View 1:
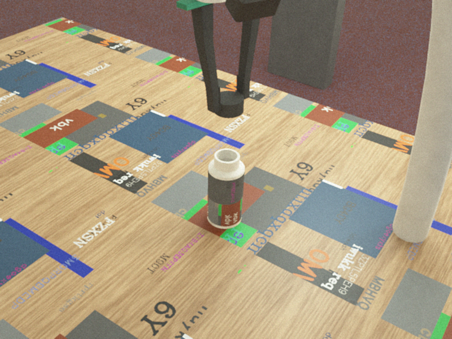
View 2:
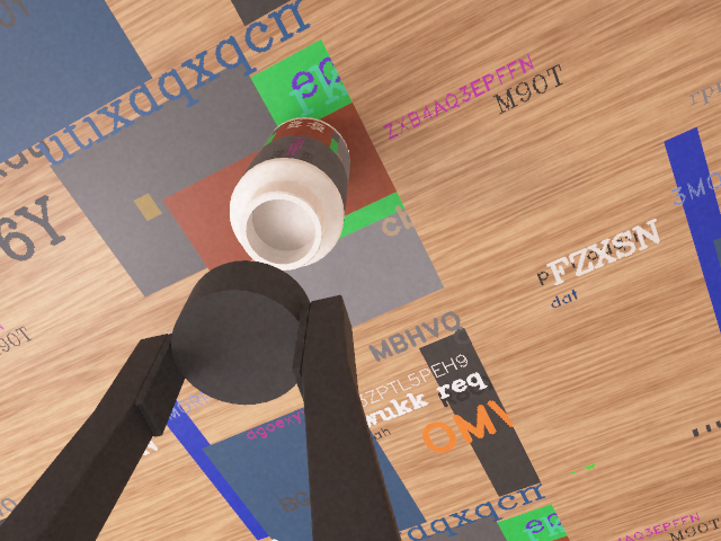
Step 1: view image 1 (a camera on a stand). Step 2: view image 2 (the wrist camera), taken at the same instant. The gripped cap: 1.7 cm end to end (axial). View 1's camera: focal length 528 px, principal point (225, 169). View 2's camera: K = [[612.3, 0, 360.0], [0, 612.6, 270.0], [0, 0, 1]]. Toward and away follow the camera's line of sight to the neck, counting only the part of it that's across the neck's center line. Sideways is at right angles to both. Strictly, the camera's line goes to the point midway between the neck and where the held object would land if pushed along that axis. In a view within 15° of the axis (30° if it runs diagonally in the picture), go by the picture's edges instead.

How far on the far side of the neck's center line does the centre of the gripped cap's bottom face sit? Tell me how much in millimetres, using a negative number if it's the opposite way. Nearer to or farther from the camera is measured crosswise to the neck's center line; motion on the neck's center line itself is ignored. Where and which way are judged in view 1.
0.0

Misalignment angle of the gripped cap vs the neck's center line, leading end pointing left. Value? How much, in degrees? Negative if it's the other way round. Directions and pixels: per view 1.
-2

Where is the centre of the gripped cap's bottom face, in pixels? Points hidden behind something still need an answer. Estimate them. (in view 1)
(228, 110)

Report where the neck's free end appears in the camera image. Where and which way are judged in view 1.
(226, 155)

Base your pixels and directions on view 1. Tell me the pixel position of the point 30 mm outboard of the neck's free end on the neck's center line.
(227, 134)

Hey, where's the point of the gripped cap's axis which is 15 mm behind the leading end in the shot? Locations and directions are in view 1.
(228, 99)

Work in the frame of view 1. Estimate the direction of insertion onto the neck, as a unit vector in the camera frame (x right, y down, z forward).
[-0.03, 0.80, 0.60]

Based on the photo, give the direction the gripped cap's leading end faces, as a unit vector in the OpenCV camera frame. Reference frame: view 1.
[-0.01, 0.81, 0.59]

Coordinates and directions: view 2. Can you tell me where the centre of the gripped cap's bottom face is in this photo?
(250, 316)

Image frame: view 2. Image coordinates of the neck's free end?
(280, 232)

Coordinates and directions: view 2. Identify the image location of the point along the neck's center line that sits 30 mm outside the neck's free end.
(268, 266)

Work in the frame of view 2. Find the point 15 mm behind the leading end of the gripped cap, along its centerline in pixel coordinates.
(241, 346)

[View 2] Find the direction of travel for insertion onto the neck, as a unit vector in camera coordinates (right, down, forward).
[0.02, -0.42, 0.91]

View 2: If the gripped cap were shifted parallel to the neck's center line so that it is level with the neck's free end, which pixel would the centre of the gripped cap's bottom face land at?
(281, 232)

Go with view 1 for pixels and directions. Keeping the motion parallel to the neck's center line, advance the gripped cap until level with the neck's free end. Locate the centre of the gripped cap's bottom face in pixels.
(226, 155)
